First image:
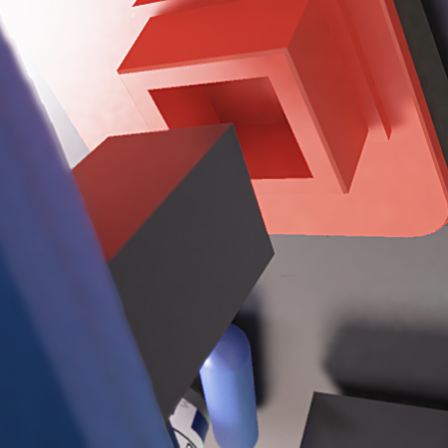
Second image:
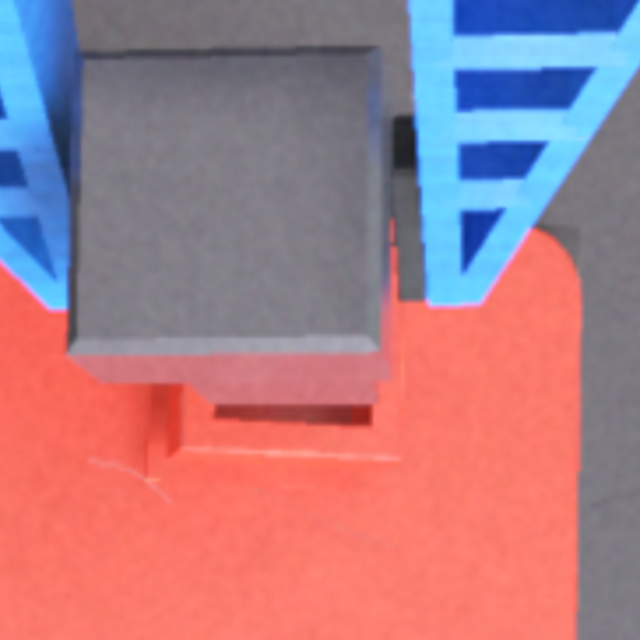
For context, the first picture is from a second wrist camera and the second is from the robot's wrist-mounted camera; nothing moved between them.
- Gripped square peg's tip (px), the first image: [189, 193]
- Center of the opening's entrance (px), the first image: [229, 133]
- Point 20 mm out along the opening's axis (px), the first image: [170, 258]
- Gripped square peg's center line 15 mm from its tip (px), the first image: [124, 268]
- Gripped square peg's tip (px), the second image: [295, 320]
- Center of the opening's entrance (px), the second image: [296, 344]
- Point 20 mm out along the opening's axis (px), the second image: [334, 312]
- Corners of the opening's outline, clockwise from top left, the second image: [219, 259], [376, 270], [372, 428], [213, 419]
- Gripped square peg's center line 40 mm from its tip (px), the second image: [237, 221]
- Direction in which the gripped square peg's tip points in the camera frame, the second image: [0.06, 0.16, 0.99]
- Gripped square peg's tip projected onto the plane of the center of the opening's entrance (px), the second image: [273, 340]
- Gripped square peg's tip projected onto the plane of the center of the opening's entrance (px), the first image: [224, 119]

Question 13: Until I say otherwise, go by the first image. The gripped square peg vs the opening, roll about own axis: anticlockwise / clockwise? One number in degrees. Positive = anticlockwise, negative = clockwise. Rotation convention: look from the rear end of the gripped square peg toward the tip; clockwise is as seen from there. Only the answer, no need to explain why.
+1.5

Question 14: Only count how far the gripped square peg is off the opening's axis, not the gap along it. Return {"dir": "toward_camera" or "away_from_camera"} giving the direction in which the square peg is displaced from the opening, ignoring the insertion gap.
{"dir": "toward_camera"}

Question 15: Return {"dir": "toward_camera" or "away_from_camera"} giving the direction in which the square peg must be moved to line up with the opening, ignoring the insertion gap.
{"dir": "away_from_camera"}

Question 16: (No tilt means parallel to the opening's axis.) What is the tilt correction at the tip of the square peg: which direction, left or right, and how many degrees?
Left, 9.6°

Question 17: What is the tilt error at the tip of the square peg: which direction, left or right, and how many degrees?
Right, 9.6°

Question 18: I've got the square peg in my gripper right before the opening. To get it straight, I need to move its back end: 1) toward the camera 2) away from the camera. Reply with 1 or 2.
2

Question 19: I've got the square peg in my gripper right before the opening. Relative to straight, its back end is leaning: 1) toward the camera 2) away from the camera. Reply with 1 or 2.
1

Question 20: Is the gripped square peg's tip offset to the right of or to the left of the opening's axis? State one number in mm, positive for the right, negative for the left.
-1.2

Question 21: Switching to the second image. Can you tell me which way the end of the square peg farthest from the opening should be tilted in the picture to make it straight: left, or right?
Right

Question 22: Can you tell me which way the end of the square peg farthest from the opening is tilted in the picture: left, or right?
Left
